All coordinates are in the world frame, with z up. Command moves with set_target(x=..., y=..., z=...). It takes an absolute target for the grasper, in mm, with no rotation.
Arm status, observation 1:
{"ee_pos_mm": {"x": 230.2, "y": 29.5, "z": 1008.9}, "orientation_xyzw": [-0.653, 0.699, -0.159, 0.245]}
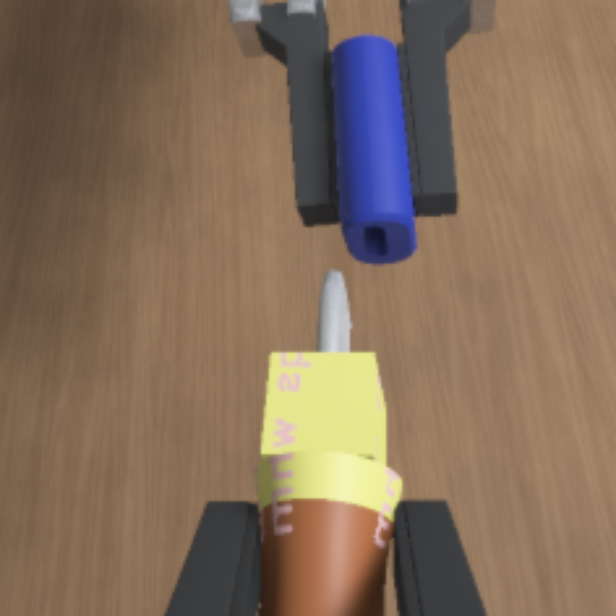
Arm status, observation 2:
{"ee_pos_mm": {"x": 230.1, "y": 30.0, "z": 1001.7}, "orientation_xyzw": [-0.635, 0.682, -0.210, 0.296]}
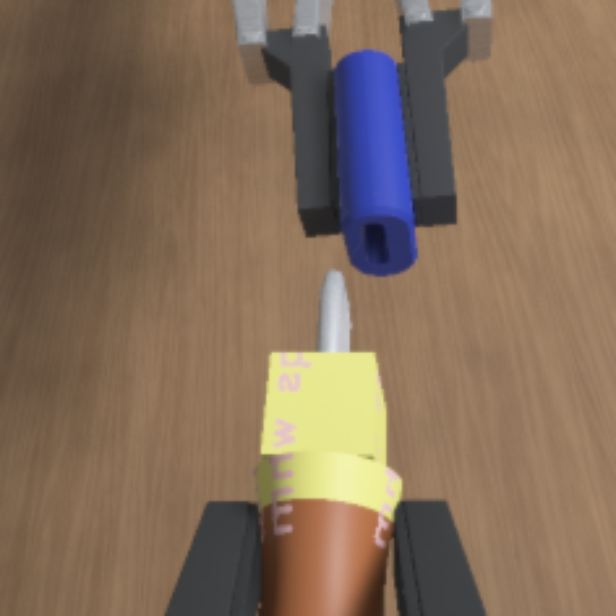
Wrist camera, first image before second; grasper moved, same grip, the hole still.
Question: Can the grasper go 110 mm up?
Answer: set_target(x=230.1, y=30.0, z=1111.7)
